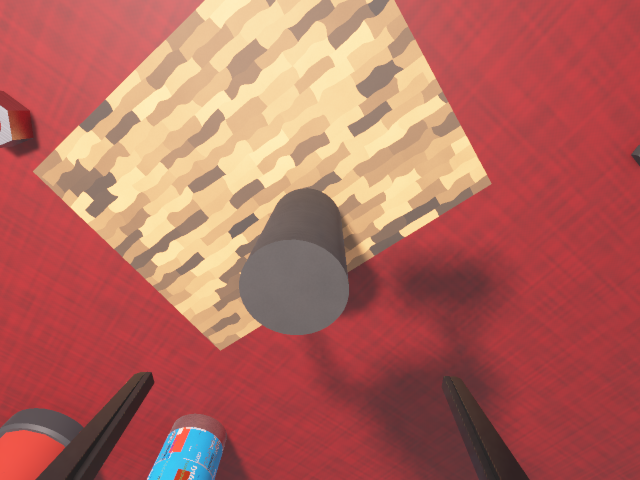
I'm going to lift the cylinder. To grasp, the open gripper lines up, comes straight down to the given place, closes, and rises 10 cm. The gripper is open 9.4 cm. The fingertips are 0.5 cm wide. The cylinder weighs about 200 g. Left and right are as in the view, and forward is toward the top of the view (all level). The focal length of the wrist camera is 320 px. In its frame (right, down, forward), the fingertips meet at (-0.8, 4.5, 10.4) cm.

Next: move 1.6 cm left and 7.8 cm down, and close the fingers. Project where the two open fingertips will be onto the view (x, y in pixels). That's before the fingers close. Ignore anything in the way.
(195, 266) and (365, 267)

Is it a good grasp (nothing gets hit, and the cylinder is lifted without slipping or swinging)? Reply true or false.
true
